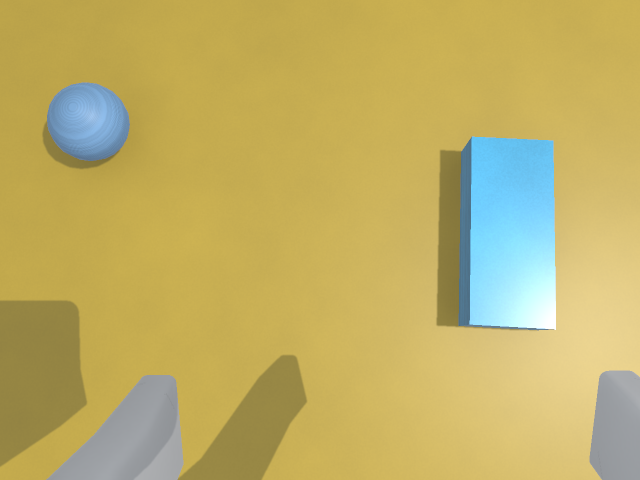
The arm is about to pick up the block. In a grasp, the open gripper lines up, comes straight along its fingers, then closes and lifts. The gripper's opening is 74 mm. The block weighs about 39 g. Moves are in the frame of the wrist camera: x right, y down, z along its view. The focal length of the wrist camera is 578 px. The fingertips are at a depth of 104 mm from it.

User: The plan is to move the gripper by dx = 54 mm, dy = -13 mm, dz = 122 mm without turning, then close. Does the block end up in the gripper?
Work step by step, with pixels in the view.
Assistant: Open fingertips: [392, 291] and [583, 289]
Their height above the table: 9 mm
Way in: clear.
The fingers overlap it by 15 mm from their tips.
Width at the pads: 33 mm
Once gripped, the pads press on it head-on.
Weight: about 39 g
Center of mass: [505, 234]
The pads can hold that.
Answer: Yes.
